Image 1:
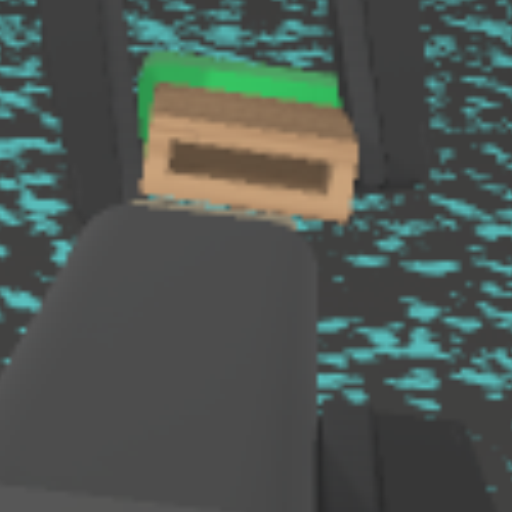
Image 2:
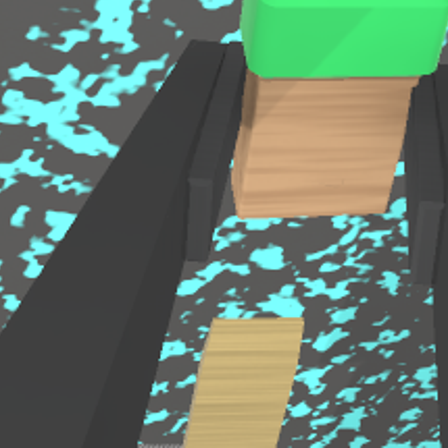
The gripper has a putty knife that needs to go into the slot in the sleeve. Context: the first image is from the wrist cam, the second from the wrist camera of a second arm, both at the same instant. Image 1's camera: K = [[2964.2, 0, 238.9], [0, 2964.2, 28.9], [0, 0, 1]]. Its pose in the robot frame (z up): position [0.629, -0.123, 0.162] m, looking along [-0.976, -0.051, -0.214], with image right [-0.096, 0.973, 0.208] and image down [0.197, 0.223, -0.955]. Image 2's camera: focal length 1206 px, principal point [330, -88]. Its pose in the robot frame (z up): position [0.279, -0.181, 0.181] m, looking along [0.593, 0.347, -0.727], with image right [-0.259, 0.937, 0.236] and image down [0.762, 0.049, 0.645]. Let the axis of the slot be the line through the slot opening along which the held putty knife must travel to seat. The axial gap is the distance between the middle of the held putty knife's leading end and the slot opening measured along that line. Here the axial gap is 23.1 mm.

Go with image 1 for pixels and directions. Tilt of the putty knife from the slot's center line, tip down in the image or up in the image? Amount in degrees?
2 degrees down
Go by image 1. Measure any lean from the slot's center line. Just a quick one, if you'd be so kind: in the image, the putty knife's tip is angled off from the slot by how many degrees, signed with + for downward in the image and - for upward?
+2°
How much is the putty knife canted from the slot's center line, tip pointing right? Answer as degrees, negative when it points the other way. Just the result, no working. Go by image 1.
2
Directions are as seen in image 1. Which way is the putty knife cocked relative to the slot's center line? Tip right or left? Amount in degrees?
2 degrees right
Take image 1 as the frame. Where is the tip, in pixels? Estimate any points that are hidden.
[214, 213]
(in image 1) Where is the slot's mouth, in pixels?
[249, 168]
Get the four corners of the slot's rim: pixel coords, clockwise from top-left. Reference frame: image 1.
[172, 141], [331, 164], [327, 194], [168, 172]
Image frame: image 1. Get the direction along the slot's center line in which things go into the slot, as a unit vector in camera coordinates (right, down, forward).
[-0.01, -0.11, 0.99]
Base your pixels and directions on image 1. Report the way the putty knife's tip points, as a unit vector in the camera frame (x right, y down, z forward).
[0.03, -0.07, 1.00]
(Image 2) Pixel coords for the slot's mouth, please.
[308, 194]
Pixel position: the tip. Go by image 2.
[258, 320]
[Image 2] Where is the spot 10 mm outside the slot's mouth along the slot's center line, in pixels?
[296, 251]
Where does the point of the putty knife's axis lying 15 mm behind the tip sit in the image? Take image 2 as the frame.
[241, 396]
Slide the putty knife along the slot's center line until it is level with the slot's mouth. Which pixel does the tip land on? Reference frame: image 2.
[282, 194]
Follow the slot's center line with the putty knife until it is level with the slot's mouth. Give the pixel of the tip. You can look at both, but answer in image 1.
[213, 165]
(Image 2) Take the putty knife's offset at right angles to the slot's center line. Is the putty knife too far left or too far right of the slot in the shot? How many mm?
Left, 3.0 mm
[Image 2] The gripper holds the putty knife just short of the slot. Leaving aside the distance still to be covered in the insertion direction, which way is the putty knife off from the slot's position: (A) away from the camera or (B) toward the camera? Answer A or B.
B
